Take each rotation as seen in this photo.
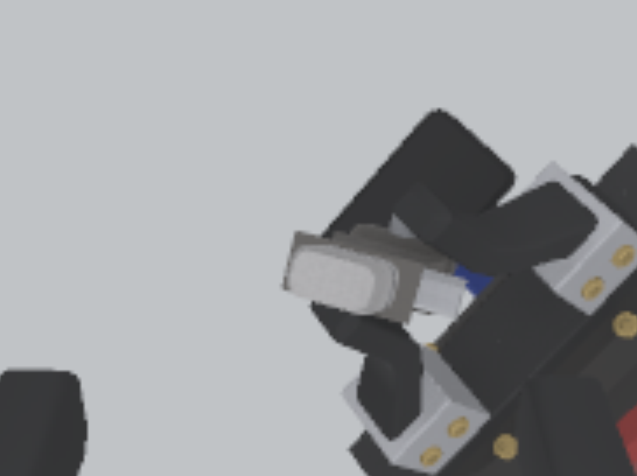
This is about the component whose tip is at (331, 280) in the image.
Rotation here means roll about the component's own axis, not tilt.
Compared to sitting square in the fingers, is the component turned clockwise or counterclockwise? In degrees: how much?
counterclockwise, 27 degrees

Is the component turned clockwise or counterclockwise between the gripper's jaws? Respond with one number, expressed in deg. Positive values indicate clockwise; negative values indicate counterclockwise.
-27
